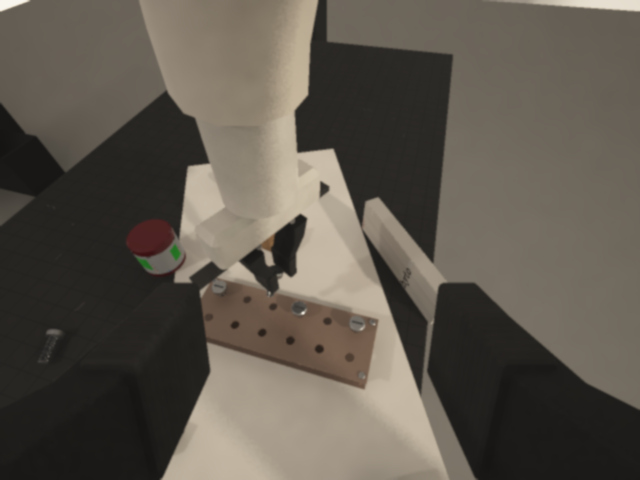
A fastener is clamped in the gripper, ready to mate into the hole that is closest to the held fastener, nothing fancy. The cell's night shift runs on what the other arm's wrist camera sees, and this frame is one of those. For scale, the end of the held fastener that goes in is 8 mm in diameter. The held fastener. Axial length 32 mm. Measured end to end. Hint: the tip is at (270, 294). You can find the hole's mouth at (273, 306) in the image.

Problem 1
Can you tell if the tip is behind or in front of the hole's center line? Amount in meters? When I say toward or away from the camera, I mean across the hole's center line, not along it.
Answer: Behind, 0.001 m
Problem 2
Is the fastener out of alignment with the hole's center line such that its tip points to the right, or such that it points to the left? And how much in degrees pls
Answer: Left, 20°
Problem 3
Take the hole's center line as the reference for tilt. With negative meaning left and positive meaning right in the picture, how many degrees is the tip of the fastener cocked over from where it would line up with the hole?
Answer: -20°
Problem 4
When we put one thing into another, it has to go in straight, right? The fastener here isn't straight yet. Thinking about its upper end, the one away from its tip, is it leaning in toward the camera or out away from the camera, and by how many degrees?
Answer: Out away from the camera, 12 degrees.
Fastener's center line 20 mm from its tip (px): (273, 279)
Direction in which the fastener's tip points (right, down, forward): [-0.25, 0.81, 0.54]
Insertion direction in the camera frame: [0.01, 0.63, 0.78]
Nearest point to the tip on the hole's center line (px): (270, 295)
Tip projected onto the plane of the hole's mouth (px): (273, 305)
